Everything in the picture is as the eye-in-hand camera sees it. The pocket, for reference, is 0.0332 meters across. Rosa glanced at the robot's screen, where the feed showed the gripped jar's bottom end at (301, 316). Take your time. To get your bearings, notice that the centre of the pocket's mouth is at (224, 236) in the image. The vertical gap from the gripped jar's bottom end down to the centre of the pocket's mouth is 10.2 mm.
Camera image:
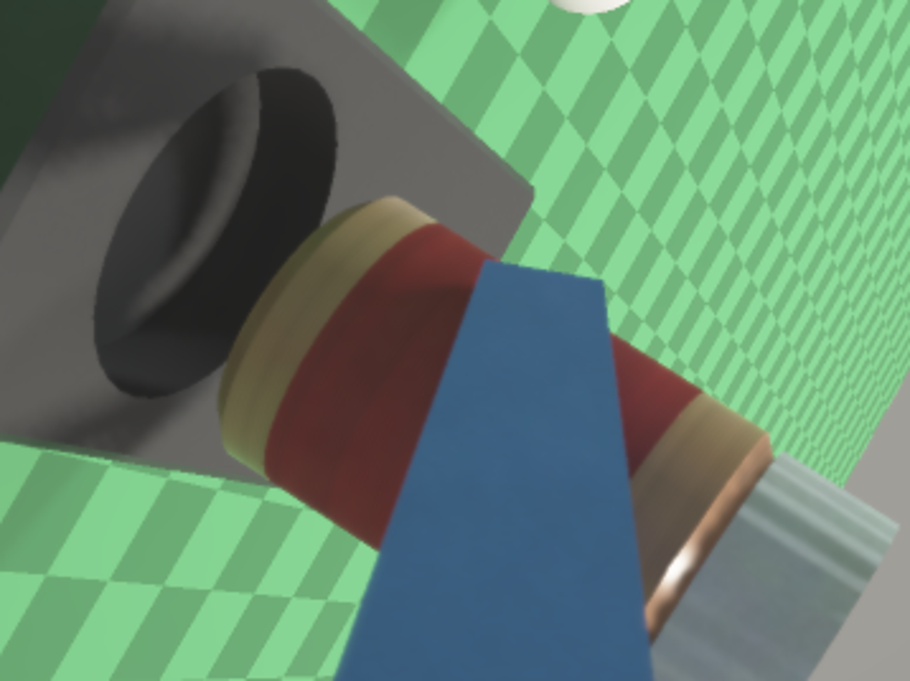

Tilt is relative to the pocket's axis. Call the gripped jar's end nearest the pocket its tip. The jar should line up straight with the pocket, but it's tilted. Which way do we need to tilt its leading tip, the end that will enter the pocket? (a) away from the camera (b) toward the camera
a
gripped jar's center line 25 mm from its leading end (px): (534, 466)
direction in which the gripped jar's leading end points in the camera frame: [-0.84, -0.54, 0.07]
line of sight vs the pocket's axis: 62°
